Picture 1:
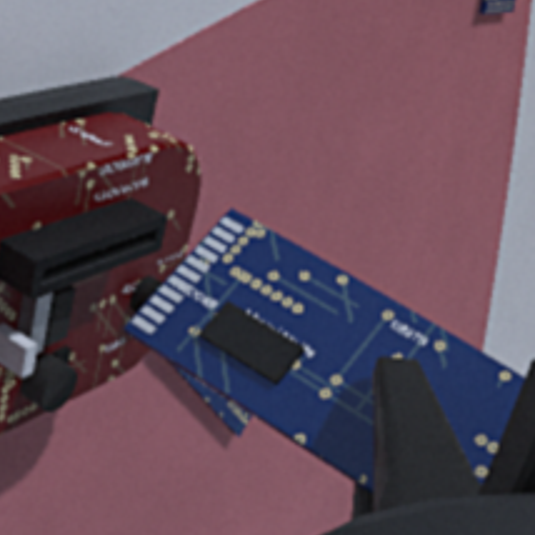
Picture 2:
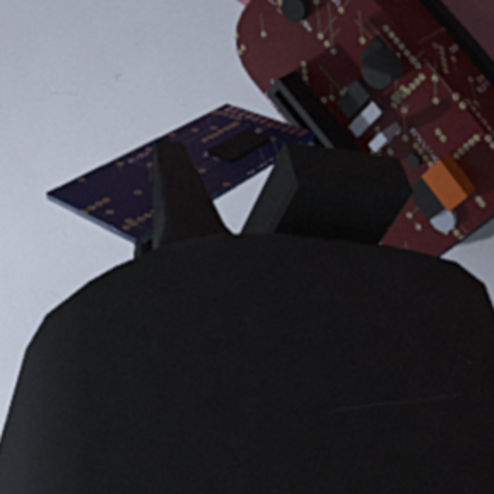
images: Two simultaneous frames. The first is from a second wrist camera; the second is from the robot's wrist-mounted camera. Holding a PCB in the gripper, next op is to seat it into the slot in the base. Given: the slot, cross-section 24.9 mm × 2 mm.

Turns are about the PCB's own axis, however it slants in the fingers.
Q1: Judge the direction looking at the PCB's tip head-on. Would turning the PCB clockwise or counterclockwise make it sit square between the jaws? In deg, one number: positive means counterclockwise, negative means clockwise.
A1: 22.8
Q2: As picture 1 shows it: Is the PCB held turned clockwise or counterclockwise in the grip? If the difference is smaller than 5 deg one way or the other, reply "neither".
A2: Counterclockwise
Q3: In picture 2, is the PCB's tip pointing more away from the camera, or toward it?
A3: Away
